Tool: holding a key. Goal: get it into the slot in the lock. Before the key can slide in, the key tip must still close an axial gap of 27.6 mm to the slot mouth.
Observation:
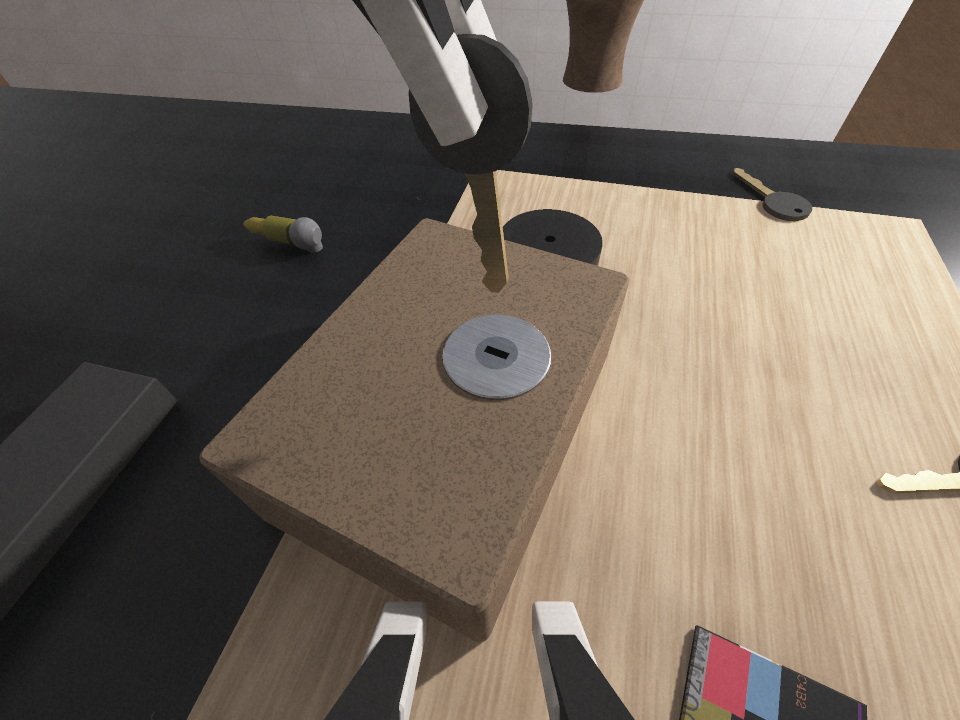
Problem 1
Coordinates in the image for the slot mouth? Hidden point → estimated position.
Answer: x=496, y=352
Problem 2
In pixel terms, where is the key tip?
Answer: x=496, y=290
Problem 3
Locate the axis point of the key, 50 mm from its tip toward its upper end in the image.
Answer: x=460, y=48
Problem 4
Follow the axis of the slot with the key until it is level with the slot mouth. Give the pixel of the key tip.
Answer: x=495, y=361
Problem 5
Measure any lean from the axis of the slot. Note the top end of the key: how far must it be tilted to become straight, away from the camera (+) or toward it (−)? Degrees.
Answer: -8°
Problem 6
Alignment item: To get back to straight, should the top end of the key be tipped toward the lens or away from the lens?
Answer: The top end should be tipped 8° toward the lens.
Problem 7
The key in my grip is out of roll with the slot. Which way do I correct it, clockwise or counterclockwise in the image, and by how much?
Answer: Clockwise, by 10°.
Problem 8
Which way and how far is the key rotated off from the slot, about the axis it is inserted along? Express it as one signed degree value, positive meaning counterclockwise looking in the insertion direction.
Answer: +10°
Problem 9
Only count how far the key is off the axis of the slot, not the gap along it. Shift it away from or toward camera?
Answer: Away
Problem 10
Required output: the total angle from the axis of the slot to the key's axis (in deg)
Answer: 11°
